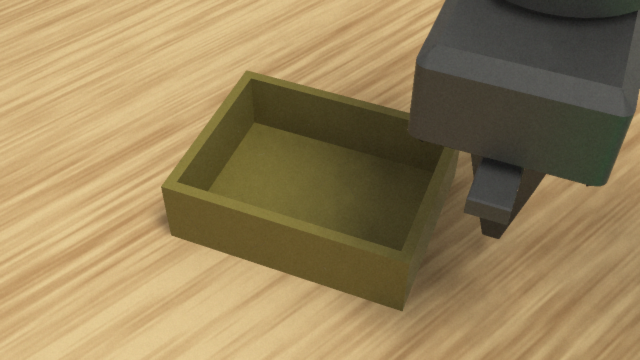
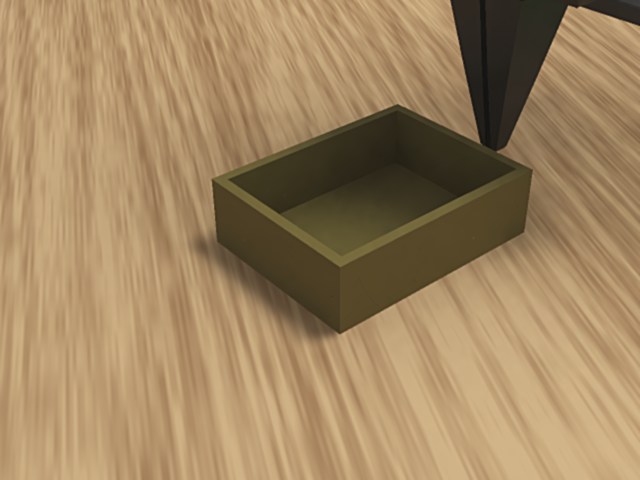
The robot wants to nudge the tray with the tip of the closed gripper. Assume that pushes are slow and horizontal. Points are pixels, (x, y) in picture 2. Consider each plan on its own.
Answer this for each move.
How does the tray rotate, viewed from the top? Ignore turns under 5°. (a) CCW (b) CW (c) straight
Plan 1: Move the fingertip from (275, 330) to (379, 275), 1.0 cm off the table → a
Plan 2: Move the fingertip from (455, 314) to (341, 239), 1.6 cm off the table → b
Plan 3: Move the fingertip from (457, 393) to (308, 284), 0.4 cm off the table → b
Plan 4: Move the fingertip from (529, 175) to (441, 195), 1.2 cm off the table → c
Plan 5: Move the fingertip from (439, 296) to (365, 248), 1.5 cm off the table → b
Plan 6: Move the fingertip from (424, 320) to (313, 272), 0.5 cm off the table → b
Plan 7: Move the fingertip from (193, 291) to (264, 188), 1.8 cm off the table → b
